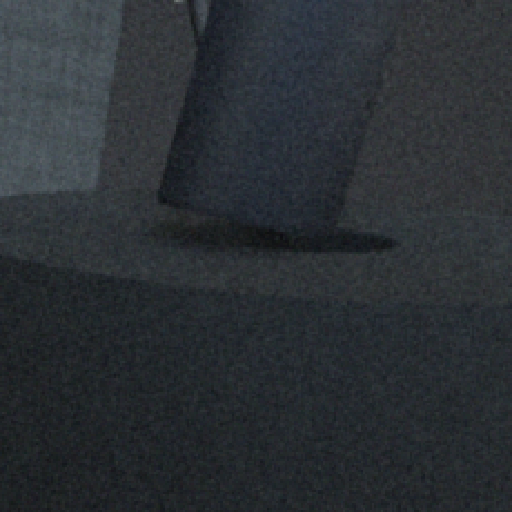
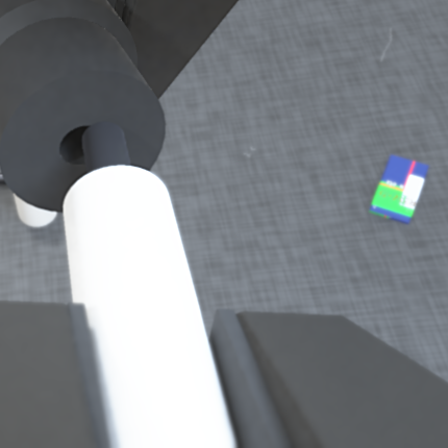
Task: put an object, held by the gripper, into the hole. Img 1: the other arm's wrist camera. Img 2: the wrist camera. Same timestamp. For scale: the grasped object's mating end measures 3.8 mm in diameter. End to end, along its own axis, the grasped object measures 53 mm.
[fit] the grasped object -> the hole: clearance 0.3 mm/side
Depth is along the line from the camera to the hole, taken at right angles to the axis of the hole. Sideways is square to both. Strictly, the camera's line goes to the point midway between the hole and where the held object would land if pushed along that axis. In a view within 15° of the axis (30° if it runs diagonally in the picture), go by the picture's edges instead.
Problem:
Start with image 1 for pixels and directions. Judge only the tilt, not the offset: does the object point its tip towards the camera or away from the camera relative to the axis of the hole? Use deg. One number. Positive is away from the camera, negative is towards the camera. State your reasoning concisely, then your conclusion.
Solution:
If it were straight, the object would be seen about 82° from end-on
It's seen about 89° from end-on
Its rear end leans 89 - 82 = 7° away from the camera, so its tip points towards the camera
=> -7
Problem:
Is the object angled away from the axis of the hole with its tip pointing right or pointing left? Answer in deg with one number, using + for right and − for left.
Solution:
-9
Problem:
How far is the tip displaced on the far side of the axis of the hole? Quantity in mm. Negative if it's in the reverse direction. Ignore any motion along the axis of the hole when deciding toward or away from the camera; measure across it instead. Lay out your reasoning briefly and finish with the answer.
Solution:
Image 1: tip at (242, 222), hole at (290, 235)
Image 2: tip at (102, 137), hole at (82, 145)
Let g be the gap along the axis, d the offset away from image 1's camera, and s the offset to the right in image 1
s ≈ -1.0 mm
In image 1 it looks 0.2 mm out along the axis: 0.99 g + 0.14 d = 0.2
In image 2 it looks 2.0 mm across the axis (right is positive): -0.79 d - 0.61 s = 2.0
Solving: g = 0.5 mm, d = -1.8 mm
=> -1.8
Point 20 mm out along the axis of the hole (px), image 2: (161, 303)
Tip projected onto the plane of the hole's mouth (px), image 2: (101, 135)
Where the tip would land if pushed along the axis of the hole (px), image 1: (239, 243)
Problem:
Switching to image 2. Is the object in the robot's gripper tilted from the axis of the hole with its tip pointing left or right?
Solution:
Right
